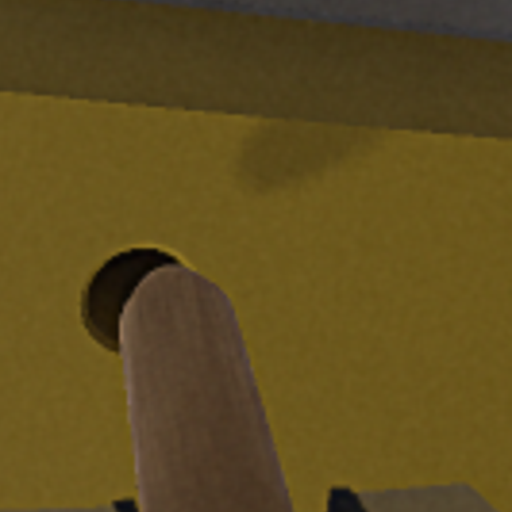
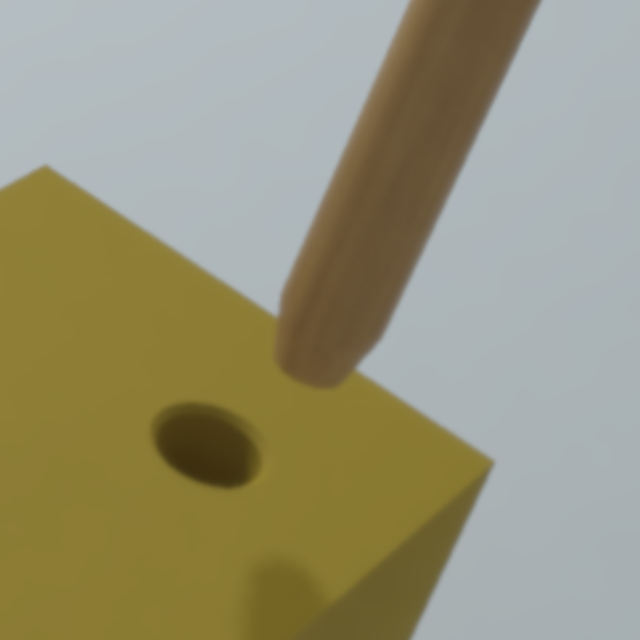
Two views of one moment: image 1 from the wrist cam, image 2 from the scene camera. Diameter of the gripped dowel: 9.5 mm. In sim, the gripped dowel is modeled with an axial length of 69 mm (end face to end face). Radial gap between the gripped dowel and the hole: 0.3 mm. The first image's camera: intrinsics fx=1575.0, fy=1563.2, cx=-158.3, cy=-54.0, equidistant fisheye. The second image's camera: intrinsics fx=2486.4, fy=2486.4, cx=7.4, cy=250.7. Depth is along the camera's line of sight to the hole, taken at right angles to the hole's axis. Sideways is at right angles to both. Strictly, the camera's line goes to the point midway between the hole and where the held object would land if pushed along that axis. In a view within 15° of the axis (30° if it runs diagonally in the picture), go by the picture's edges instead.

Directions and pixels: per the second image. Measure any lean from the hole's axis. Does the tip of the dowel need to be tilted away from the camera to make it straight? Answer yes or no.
yes

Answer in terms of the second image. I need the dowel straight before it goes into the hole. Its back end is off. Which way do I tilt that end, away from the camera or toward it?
Toward the camera.

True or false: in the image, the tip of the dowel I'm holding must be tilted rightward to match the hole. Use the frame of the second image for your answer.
True

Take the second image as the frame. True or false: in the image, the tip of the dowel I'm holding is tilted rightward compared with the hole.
False

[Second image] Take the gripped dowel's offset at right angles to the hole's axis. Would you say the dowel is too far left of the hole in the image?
No

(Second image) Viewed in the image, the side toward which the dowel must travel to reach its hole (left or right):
Left

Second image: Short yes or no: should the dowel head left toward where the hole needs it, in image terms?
Yes

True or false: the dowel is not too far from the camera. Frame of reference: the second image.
True

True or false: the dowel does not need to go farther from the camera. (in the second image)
False

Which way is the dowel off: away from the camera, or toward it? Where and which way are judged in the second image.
toward
